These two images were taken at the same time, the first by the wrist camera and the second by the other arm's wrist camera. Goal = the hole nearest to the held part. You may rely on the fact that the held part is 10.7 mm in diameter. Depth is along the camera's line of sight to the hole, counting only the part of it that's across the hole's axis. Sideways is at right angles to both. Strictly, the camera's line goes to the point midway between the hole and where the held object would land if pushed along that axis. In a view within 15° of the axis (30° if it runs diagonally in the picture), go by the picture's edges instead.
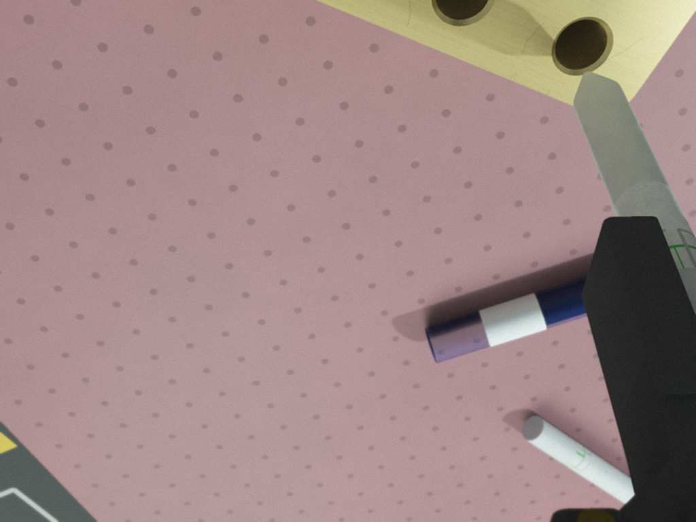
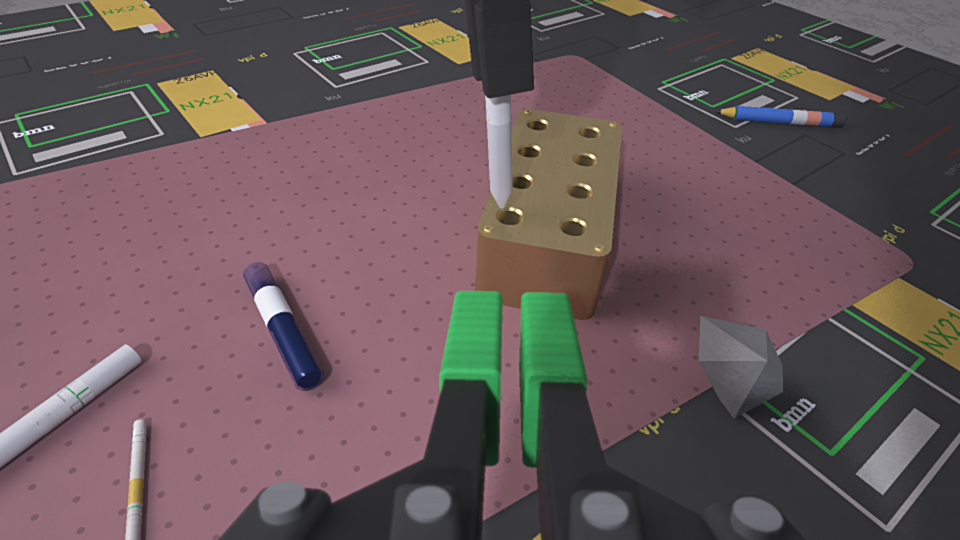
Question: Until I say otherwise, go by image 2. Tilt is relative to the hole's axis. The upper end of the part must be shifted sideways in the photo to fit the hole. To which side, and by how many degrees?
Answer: Right, 6°

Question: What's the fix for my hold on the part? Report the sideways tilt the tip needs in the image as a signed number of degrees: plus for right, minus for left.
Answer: -6°

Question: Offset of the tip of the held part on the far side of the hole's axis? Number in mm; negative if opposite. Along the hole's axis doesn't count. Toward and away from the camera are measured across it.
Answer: -1.3

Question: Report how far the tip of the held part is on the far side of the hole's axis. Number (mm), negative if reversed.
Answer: -1.3

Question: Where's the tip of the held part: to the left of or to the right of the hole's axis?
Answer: Left

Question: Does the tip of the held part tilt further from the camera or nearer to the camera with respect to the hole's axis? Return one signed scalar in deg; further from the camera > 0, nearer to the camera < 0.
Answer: -3

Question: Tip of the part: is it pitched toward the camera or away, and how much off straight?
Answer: Toward, 3°
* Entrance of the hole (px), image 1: [582, 46]
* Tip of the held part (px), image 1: [588, 76]
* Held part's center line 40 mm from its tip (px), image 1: [636, 186]
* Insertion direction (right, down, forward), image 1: [-0.10, -0.62, 0.78]
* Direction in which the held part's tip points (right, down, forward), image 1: [-0.02, -0.68, 0.73]
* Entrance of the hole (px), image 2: [509, 216]
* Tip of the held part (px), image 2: [502, 206]
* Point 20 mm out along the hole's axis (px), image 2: [513, 182]
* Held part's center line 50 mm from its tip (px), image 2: [498, 109]
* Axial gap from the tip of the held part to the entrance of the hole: 6.2 mm
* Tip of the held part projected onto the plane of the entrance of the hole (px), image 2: [501, 217]
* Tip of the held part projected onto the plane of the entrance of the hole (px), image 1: [579, 64]

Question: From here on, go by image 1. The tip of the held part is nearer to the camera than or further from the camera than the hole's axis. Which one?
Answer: Further

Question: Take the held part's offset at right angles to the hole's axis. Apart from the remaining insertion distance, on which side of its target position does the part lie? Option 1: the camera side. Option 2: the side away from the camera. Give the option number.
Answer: 2
